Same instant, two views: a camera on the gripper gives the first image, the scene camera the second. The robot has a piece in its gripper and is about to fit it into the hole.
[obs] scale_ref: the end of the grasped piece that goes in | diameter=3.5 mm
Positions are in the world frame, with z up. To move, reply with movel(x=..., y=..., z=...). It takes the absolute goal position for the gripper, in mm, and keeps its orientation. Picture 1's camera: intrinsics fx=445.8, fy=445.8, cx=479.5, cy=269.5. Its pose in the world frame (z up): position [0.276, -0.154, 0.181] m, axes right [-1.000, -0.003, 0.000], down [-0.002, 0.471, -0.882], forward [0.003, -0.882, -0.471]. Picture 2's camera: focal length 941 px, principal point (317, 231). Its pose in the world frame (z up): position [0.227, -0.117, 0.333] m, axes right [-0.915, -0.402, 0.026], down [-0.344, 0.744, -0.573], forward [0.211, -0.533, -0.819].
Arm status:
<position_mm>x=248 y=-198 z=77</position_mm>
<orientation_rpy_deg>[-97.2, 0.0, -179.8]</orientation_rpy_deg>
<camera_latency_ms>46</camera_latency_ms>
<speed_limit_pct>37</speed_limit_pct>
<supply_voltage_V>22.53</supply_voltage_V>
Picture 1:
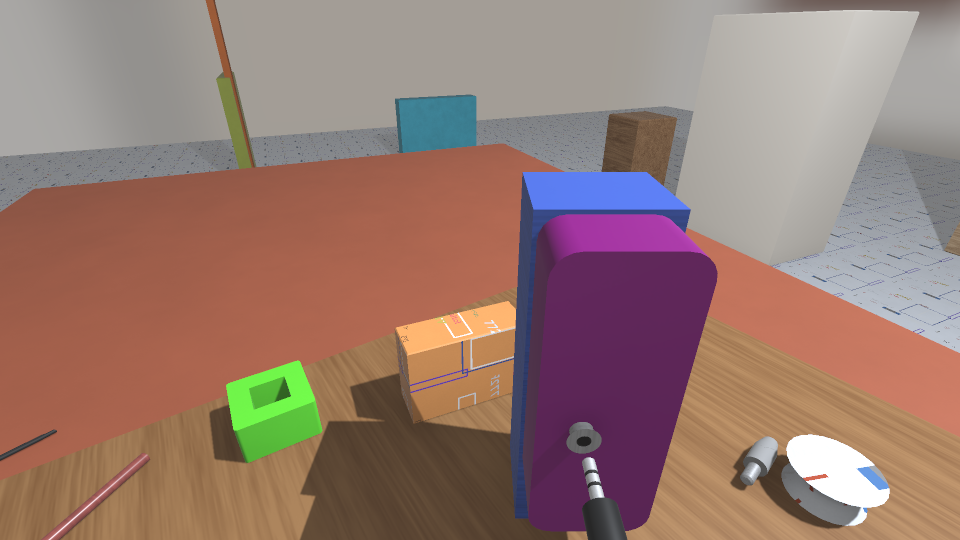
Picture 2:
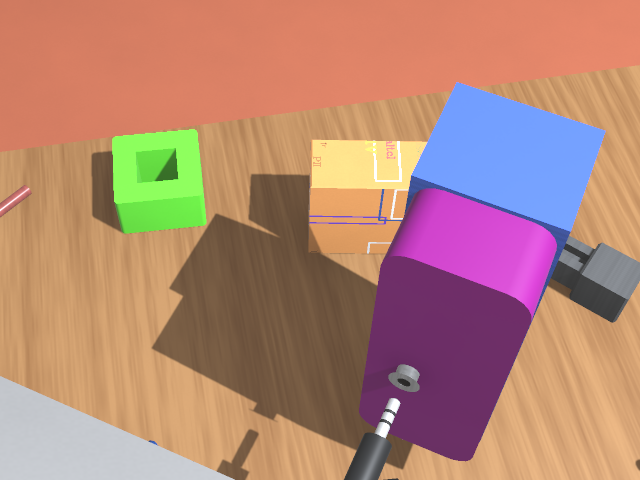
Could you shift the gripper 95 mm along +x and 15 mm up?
movel(x=343, y=-198, z=92)
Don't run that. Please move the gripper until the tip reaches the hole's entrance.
movel(x=248, y=-205, z=77)
